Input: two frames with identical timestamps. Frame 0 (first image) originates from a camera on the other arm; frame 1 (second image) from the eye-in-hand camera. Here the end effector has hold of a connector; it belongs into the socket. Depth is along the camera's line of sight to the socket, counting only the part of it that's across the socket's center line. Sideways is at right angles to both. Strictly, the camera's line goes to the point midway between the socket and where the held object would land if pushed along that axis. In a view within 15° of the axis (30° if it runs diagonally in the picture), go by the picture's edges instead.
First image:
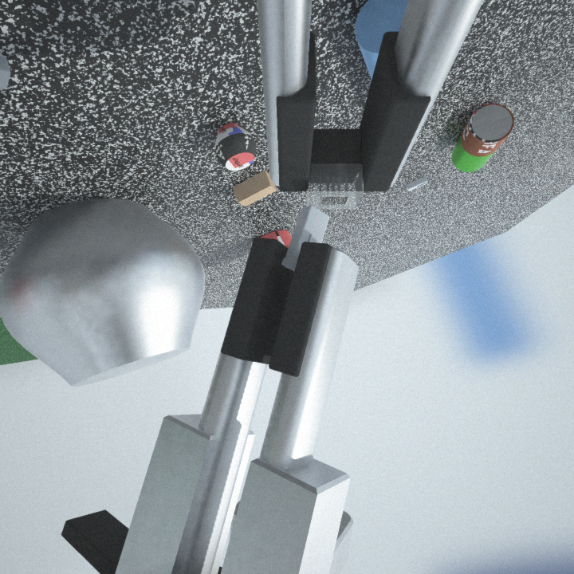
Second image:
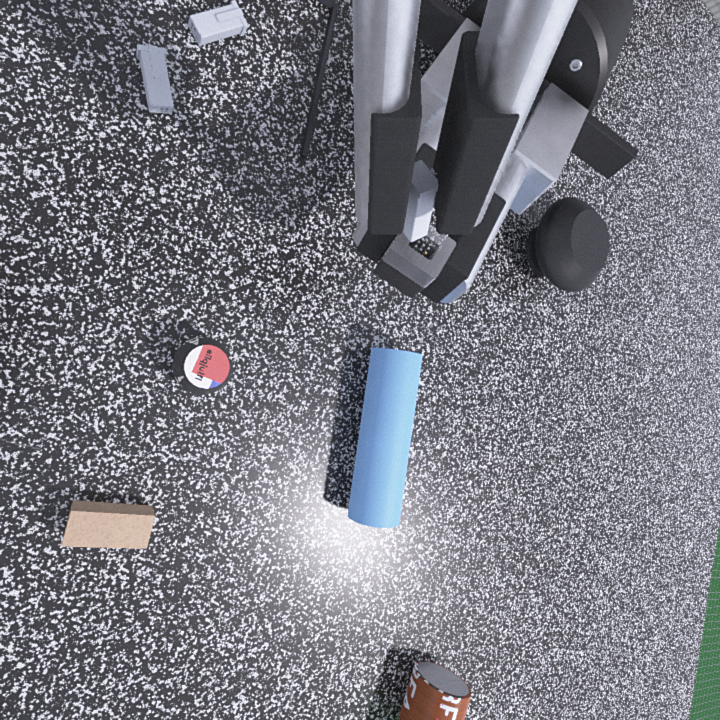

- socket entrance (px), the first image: [333, 200]
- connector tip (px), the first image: [315, 212]
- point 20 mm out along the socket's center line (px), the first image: [334, 254]
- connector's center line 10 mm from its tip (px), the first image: [307, 237]
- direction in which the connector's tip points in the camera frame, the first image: [0.30, -0.92, 0.24]
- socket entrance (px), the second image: [424, 245]
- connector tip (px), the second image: [411, 229]
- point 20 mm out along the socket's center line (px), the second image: [448, 217]
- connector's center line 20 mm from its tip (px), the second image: [419, 183]
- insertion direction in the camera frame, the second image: [-0.23, 0.16, 0.96]
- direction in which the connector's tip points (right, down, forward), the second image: [-0.01, 0.39, 0.92]
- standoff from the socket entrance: 4.3 mm
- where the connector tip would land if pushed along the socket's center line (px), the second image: [407, 234]
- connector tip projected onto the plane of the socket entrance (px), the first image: [315, 201]
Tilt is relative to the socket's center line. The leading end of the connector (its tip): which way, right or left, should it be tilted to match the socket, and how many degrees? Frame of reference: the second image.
Left, 18°
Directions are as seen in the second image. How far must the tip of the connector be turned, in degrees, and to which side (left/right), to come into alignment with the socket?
18 degrees, left
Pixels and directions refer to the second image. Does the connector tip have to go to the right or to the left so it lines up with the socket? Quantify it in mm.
right, 6.5 mm
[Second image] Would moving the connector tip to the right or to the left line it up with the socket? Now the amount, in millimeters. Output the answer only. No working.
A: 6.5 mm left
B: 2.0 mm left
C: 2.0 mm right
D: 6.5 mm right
D
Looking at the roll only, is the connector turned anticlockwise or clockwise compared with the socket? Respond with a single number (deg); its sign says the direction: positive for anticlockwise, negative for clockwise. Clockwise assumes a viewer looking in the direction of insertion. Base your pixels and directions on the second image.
-32
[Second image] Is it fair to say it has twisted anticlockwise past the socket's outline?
No
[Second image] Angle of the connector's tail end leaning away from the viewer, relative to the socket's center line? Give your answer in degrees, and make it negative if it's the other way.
3
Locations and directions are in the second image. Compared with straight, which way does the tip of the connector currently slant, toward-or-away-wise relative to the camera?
Toward the camera
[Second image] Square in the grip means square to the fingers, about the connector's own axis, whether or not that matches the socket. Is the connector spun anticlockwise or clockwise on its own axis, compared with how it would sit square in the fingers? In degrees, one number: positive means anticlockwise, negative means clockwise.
29
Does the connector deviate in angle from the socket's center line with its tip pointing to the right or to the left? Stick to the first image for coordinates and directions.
right
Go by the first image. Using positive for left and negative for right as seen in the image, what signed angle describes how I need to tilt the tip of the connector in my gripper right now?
17°
